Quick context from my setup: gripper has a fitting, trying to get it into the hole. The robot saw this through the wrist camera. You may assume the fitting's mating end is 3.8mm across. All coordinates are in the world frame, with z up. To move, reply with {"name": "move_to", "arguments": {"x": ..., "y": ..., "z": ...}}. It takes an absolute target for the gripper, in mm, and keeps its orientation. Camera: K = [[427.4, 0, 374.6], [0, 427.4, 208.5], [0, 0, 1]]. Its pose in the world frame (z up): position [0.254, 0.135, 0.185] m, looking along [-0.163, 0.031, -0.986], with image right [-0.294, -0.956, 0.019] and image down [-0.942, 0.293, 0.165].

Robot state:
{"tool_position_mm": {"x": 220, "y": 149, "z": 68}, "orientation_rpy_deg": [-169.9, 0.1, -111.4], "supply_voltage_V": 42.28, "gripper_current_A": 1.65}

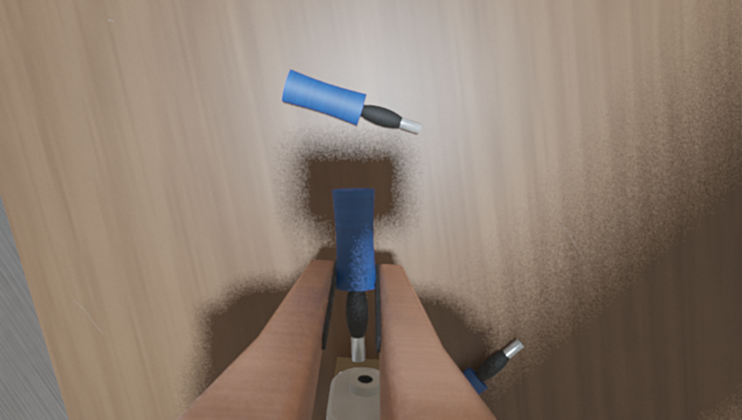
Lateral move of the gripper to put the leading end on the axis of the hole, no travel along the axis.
{"name": "move_to", "arguments": {"x": 219, "y": 147, "z": 69}}

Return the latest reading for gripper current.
1.65 A
